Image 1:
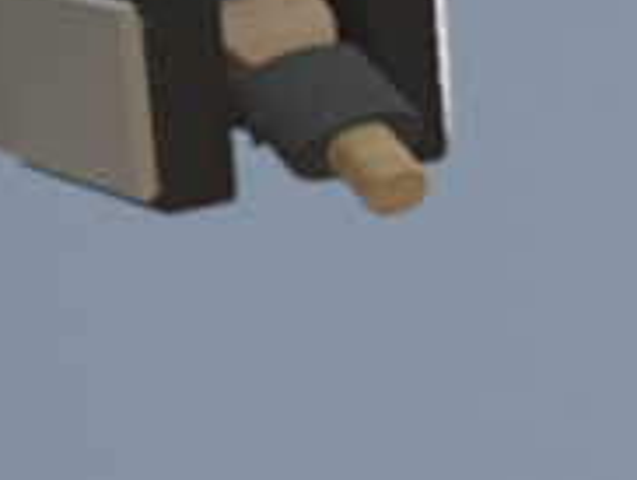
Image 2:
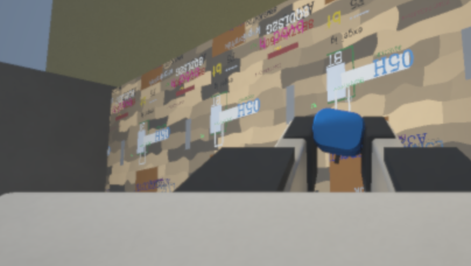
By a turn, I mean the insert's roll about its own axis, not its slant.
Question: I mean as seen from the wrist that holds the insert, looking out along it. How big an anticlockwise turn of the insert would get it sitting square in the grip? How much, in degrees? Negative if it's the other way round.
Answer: 11.1

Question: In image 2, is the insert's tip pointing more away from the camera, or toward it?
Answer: Away

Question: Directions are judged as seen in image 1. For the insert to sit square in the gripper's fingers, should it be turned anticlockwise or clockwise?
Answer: Clockwise
